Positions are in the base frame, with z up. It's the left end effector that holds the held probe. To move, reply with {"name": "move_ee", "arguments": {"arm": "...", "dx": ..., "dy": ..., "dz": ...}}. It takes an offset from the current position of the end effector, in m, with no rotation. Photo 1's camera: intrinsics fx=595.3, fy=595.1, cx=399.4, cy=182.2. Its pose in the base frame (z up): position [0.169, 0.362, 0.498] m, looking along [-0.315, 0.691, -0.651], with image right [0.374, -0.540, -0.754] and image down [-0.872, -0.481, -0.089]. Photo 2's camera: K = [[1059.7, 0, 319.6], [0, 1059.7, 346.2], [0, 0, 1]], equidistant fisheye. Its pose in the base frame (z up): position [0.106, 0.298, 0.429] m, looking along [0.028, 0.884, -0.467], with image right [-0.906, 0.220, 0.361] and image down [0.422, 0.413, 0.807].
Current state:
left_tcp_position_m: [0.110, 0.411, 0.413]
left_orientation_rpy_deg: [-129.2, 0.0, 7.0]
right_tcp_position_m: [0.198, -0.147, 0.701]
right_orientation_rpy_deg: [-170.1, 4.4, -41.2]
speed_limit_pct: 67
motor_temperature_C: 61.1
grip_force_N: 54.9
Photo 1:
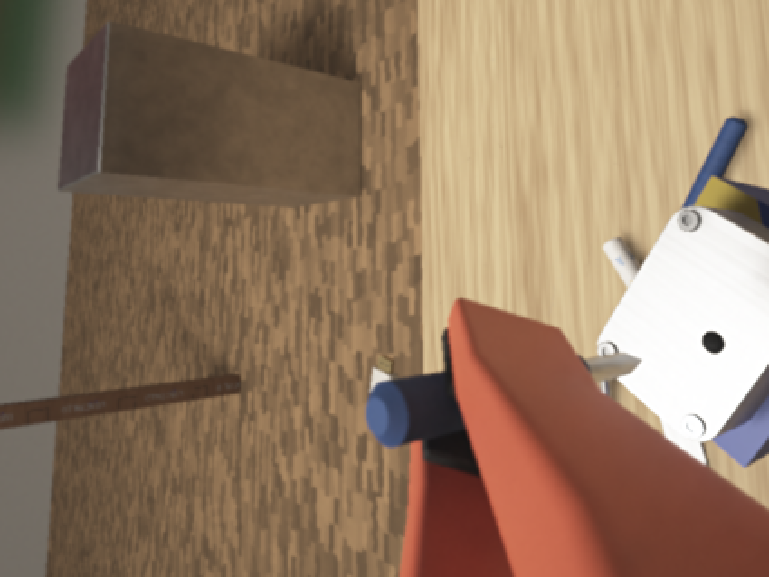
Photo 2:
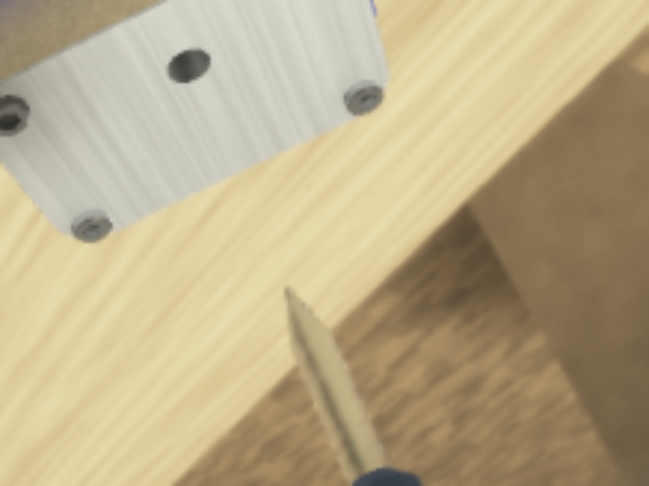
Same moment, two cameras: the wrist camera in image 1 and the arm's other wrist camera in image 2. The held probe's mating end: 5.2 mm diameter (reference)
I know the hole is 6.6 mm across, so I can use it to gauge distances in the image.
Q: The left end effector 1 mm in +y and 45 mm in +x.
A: {"name": "move_ee", "arguments": {"arm": "left", "dx": 0.045, "dy": 0.001, "dz": 0.000}}
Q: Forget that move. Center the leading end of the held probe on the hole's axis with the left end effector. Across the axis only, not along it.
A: {"name": "move_ee", "arguments": {"arm": "left", "dx": 0.000, "dy": 0.001, "dz": 0.000}}
